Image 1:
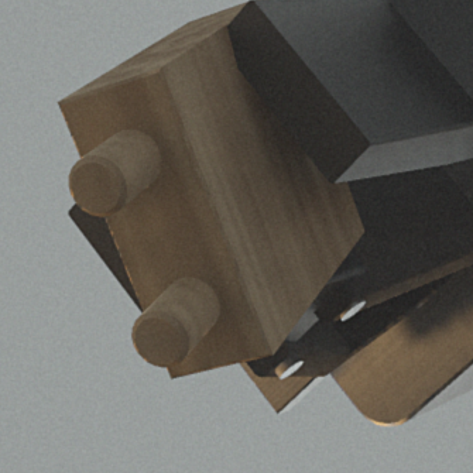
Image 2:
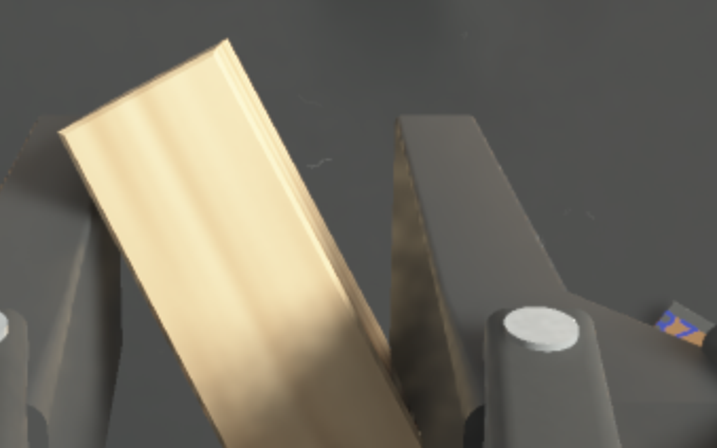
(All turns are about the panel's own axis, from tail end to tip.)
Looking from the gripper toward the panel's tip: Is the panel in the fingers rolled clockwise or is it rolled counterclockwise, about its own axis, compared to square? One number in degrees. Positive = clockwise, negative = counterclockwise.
-28
